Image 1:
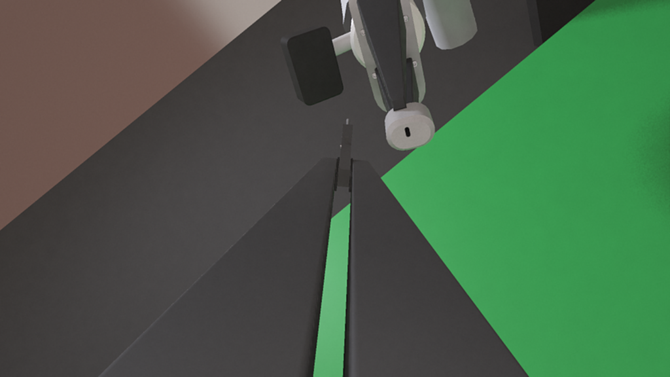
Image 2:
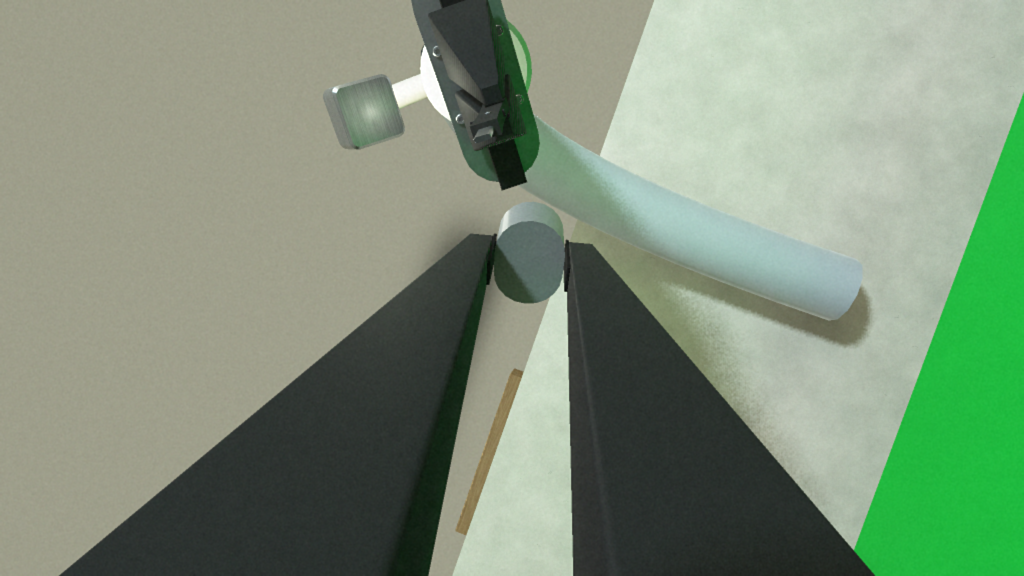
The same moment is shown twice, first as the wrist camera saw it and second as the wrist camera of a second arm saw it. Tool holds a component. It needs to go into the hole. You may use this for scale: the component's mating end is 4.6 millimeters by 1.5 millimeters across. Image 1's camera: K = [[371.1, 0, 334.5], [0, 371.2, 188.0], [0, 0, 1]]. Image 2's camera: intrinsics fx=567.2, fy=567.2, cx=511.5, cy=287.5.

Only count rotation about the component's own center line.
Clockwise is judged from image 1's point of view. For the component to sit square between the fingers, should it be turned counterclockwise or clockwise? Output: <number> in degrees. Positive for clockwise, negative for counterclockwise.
0
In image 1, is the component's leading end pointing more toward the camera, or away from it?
Away
